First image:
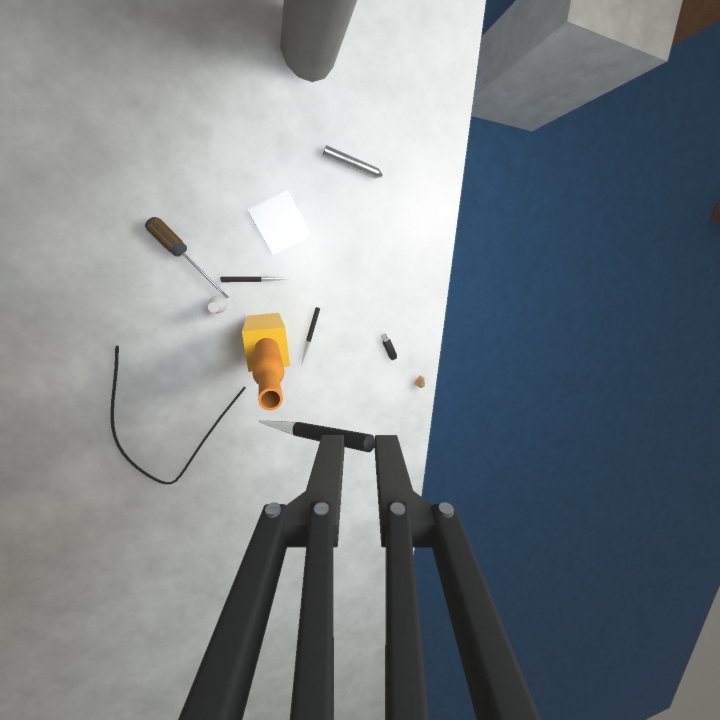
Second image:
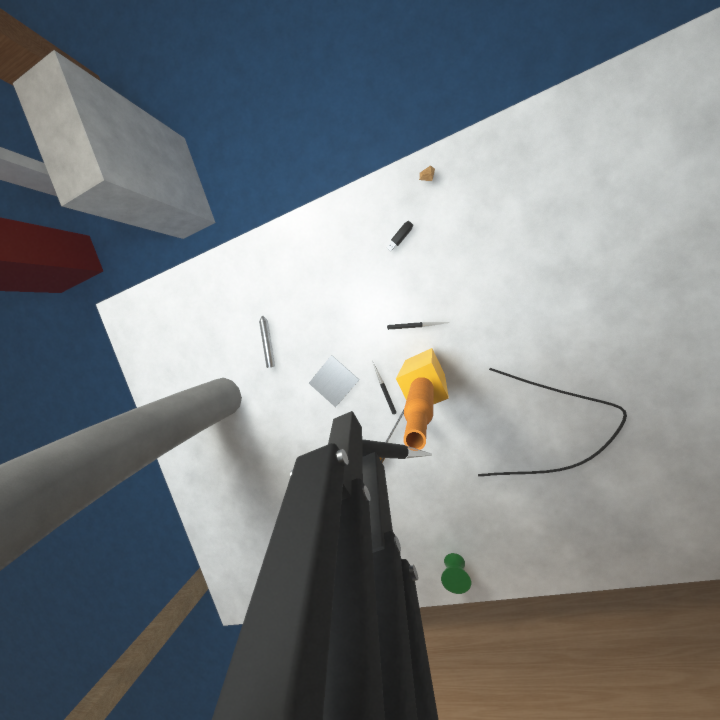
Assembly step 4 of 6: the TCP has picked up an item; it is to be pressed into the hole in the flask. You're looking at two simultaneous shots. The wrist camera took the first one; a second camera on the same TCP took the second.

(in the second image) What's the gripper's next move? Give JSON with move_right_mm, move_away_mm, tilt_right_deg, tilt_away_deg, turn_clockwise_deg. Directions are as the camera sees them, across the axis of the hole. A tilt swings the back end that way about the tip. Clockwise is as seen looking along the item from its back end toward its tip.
{"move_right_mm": -11.3, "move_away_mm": -3.0, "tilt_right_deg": 24, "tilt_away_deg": 24, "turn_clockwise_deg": 0}
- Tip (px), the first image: [259, 421]
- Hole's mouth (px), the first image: [270, 399]
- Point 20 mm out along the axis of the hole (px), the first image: [271, 412]
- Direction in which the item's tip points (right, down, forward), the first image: [-0.74, 0.04, 0.68]
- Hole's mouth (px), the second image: [414, 440]
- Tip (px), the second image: [431, 454]
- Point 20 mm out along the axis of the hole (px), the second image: [412, 453]
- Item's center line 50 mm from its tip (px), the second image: [392, 450]
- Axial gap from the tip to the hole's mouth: 11.7 mm
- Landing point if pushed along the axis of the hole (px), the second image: [431, 446]
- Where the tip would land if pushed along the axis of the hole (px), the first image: [259, 413]
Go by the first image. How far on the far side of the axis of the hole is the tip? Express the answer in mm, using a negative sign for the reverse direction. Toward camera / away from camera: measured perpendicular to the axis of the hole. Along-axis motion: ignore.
9.2
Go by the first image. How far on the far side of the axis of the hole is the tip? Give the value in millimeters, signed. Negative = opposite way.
9.2
